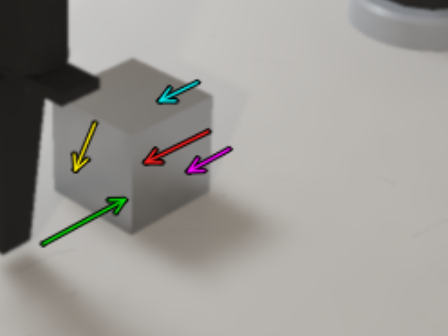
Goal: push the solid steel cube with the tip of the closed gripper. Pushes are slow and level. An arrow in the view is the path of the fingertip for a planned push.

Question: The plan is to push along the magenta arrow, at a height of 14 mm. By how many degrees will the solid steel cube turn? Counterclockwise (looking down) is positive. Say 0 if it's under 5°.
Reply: -18
